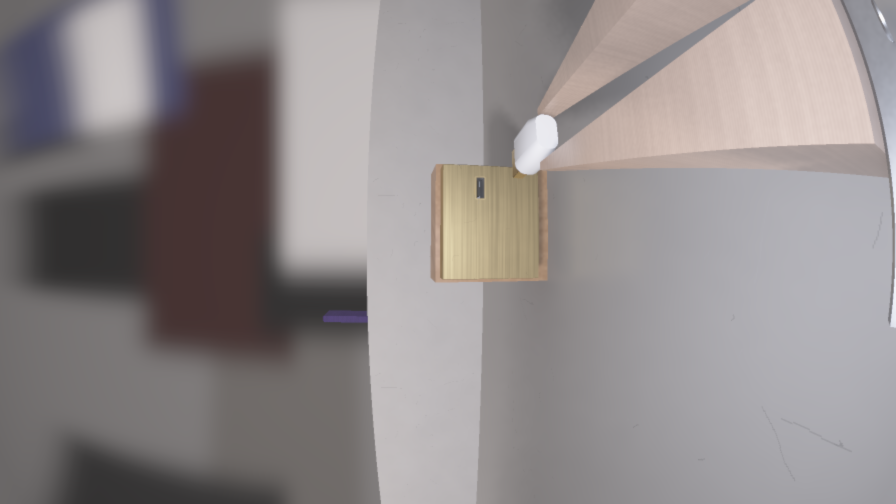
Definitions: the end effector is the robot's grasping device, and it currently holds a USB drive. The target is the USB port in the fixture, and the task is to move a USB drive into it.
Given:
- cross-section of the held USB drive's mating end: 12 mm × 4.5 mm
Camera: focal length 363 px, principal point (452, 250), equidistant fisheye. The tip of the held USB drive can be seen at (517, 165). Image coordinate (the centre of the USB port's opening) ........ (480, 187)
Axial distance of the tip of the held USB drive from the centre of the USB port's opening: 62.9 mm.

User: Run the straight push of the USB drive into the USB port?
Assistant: Not yet. Swing the USB drive's back end 8 degrees toward the bottom of the picture, pivoting on its leading end. Move the USB drive 2 mm to the left. Then push it straight in.
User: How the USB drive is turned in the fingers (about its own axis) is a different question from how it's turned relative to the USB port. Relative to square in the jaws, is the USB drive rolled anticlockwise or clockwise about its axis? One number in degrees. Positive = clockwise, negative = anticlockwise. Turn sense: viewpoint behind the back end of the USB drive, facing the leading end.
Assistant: 2
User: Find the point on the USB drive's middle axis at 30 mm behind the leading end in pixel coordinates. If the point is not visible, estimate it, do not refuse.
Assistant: (543, 135)
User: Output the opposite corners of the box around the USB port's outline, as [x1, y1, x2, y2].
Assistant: [476, 177, 484, 198]
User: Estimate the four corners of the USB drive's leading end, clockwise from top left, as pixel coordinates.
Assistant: (511, 151), (521, 152), (522, 178), (512, 178)
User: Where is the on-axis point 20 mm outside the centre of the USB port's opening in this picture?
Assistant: (488, 182)
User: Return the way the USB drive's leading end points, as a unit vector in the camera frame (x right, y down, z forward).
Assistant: [-0.14, 0.13, 0.98]
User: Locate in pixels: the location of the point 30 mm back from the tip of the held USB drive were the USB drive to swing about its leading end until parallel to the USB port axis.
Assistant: (544, 147)
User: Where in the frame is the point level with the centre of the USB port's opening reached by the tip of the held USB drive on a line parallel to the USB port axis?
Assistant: (483, 188)
